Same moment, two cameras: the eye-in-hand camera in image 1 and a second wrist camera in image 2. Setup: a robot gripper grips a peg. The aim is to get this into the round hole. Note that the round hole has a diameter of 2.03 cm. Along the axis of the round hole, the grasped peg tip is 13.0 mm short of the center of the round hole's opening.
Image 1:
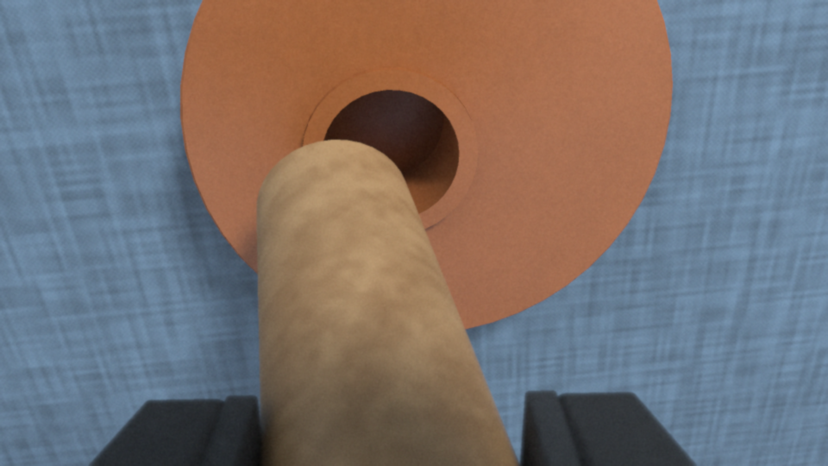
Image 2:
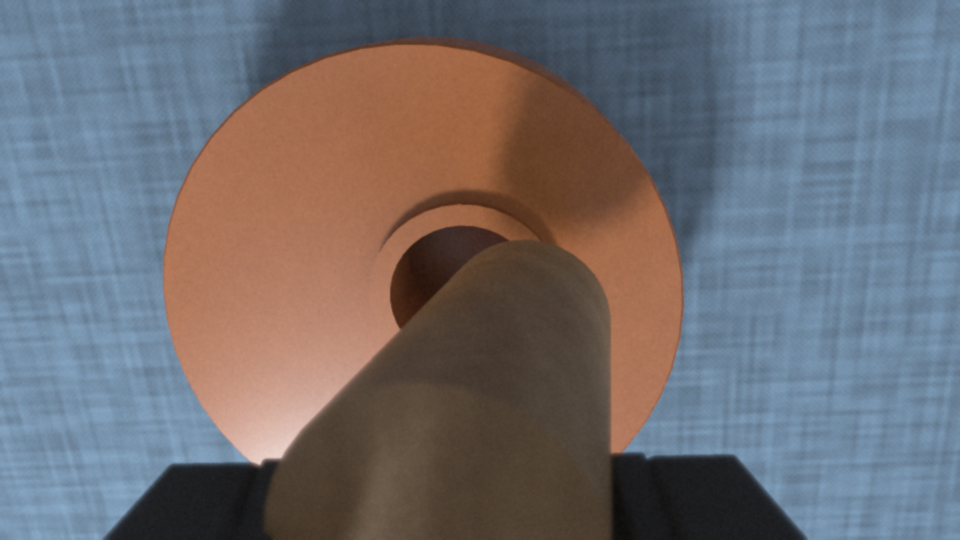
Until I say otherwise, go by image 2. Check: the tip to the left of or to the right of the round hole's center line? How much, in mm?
right, 7.9 mm

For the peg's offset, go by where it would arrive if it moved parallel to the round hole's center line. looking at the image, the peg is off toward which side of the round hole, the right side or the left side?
the right side

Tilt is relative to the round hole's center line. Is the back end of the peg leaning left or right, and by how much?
Left, 7°

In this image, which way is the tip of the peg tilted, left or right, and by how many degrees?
Right, 7 degrees

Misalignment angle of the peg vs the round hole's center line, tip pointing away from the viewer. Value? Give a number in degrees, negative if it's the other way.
7

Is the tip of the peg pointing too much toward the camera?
No

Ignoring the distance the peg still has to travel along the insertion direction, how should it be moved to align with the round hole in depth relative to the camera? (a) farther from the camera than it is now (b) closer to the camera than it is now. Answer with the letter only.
a

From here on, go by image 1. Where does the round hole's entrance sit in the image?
(391, 158)

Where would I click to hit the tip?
(334, 209)

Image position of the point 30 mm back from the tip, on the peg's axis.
(369, 377)

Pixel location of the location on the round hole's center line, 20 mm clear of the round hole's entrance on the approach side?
(400, 215)

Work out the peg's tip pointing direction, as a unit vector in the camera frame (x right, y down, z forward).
[-0.20, -0.55, 0.81]

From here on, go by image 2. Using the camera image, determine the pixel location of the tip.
(525, 322)

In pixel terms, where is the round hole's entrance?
(464, 297)

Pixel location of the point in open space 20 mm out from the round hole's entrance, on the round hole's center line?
(452, 362)

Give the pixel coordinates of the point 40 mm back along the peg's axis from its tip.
(460, 480)

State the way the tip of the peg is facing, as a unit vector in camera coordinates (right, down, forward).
[0.17, -0.19, 0.97]

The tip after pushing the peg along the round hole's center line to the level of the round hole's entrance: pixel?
(524, 284)

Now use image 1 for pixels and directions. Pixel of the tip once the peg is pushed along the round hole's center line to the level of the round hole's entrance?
(336, 172)

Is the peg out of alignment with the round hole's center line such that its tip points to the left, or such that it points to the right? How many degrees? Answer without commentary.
left, 7°

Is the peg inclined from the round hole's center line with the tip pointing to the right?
no
